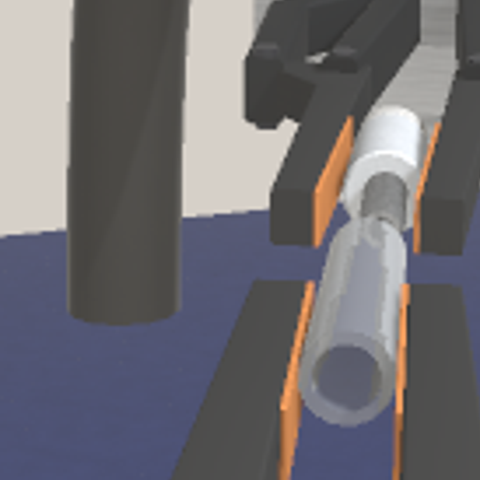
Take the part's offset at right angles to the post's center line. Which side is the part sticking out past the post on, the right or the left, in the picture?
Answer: left
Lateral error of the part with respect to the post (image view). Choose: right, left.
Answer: Left
